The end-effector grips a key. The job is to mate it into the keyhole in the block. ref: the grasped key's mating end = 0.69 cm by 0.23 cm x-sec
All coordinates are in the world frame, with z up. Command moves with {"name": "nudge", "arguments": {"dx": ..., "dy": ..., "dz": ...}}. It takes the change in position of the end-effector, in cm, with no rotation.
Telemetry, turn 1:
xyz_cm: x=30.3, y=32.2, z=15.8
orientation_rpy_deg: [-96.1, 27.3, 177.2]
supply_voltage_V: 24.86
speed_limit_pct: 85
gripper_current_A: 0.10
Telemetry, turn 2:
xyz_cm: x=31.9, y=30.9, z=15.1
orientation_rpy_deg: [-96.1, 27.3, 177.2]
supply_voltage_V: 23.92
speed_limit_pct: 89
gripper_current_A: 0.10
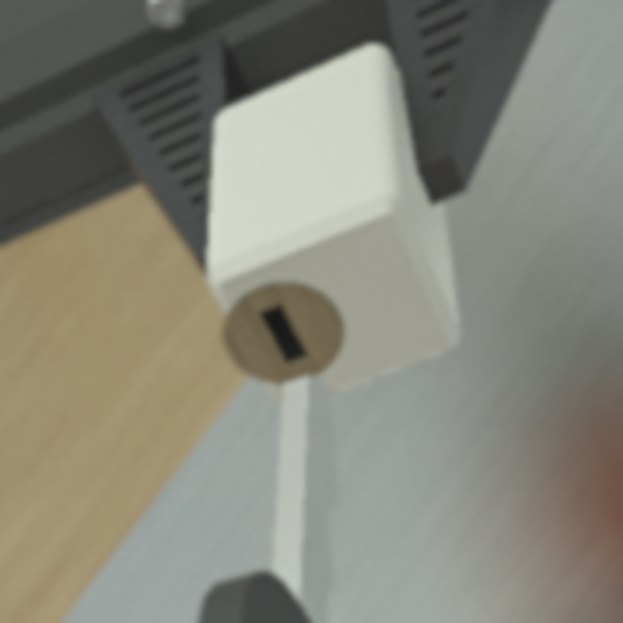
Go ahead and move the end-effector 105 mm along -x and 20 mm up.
{"name": "nudge", "arguments": {"dx": -10.5, "dy": 0.0, "dz": 2.0}}
